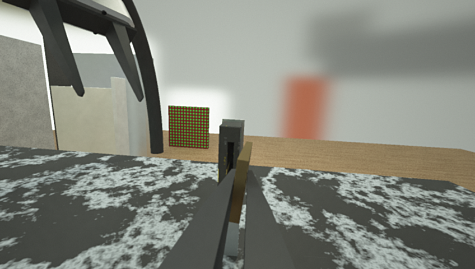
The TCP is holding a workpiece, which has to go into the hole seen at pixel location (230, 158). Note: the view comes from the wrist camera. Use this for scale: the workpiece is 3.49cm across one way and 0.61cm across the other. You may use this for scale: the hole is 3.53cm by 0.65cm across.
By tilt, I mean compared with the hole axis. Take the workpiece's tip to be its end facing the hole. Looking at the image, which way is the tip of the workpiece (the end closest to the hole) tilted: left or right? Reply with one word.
right
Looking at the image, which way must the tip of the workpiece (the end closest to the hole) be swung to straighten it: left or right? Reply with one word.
left
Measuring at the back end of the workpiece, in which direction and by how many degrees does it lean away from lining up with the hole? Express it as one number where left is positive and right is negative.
+3°
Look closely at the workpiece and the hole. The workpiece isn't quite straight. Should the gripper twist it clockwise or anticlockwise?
anticlockwise
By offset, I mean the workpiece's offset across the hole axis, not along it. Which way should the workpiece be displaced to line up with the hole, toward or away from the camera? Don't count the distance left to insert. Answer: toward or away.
away
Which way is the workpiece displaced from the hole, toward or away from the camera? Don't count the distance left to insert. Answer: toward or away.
toward
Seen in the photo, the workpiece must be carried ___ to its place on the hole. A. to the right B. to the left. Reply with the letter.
B
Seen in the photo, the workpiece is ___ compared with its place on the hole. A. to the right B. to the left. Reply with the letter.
A
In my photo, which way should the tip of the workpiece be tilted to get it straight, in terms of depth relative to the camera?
Toward the camera
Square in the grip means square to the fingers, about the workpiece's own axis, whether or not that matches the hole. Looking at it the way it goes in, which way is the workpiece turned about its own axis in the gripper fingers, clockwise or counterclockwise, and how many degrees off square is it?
5° clockwise
